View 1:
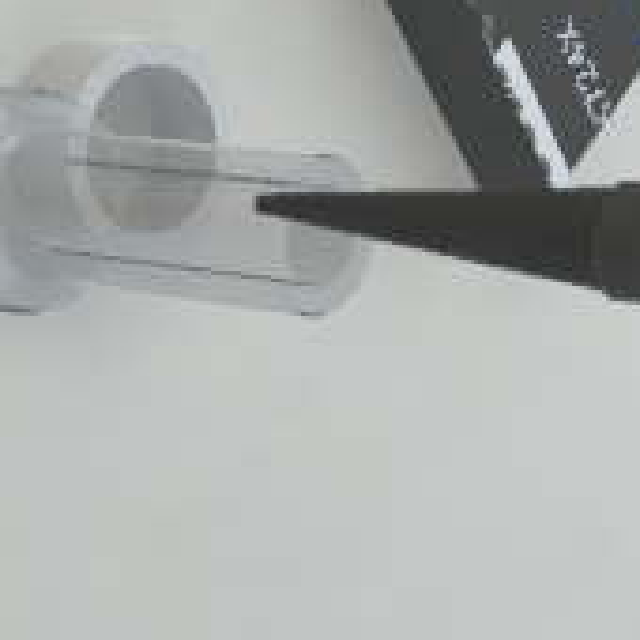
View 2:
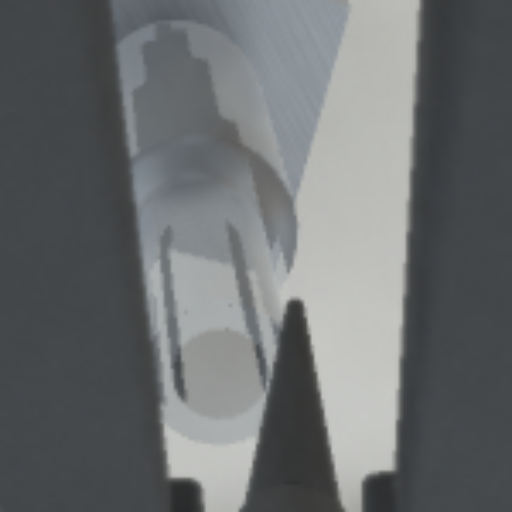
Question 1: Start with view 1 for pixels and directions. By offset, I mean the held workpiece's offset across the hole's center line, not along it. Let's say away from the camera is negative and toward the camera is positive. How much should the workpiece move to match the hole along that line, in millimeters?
-10.0 mm
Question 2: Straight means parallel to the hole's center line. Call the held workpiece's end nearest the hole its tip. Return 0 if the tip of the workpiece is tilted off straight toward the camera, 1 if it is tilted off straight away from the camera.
0
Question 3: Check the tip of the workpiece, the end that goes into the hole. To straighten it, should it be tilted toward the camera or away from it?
Away from it
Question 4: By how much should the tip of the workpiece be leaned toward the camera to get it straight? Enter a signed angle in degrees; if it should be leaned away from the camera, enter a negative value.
-12°
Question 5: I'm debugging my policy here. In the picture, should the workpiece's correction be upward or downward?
Downward
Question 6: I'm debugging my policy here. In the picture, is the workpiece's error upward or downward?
Upward
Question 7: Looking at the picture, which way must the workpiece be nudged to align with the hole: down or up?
Down
